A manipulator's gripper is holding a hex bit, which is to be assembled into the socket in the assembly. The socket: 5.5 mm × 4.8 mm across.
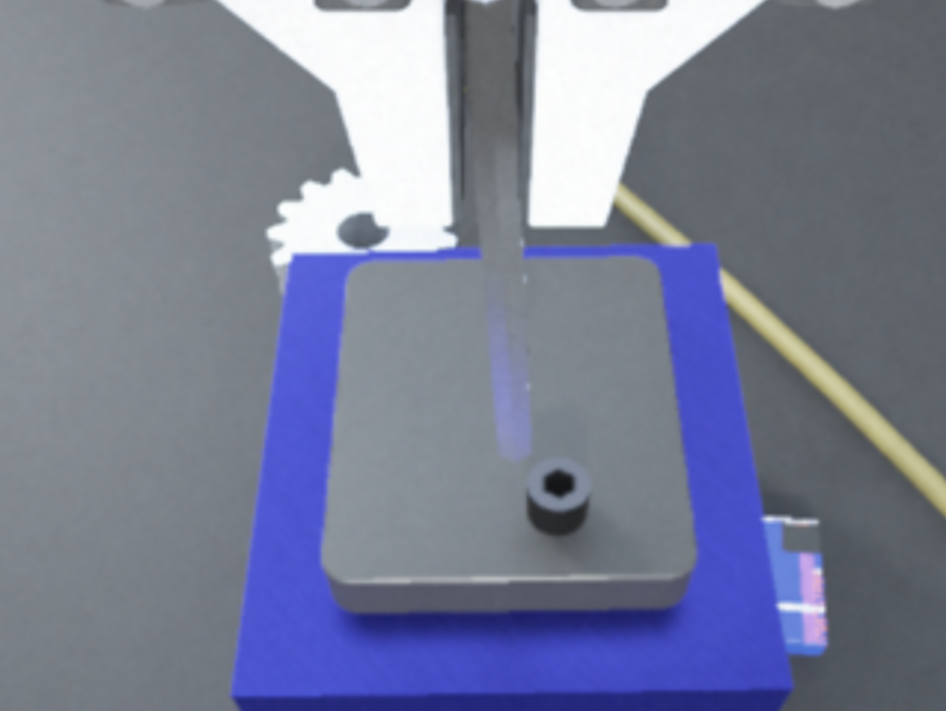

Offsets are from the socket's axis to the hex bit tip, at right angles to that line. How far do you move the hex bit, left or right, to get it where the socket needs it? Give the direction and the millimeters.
6.3 mm right

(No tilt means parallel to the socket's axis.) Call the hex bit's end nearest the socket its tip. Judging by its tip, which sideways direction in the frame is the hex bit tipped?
Right

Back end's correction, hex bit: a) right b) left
a

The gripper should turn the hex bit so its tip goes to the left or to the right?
So the tip goes to the left.

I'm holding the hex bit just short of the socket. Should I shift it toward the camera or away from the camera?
I should shift it away from the camera.
